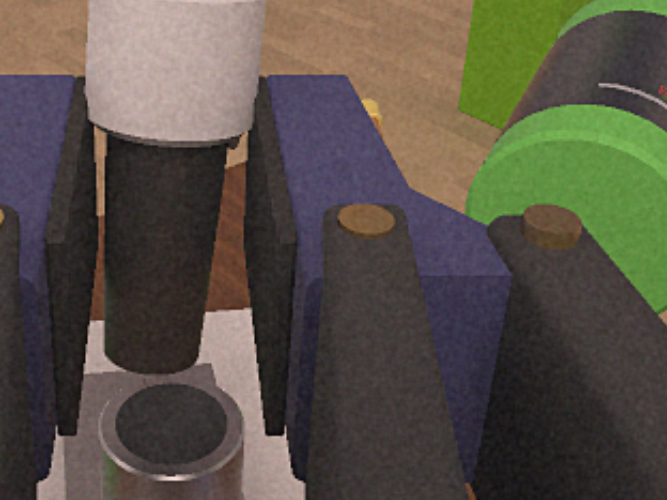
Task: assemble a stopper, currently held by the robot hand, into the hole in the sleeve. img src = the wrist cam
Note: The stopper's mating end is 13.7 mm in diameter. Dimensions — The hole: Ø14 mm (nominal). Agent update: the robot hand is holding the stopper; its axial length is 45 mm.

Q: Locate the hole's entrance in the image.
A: (171, 422)
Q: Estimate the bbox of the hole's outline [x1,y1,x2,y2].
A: [115, 383, 227, 464]
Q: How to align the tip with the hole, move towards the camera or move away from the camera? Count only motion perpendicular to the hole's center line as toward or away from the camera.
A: Towards
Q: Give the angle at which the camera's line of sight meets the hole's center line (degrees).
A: 46°
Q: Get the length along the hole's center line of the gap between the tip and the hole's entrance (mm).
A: 10.4 mm
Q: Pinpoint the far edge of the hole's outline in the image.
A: (170, 383)
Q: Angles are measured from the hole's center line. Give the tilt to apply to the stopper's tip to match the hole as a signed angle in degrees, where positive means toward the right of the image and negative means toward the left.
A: +4°
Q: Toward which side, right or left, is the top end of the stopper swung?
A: right
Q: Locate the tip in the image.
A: (151, 349)
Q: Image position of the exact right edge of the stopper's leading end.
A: (199, 352)
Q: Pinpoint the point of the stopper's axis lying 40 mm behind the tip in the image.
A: (175, 23)
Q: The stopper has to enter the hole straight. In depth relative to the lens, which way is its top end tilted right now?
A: Away from the lens
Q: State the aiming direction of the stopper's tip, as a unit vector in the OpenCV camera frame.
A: [-0.07, 0.95, 0.29]
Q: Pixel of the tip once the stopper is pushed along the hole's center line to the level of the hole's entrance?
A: (152, 414)
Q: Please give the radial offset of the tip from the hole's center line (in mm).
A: 2.7 mm
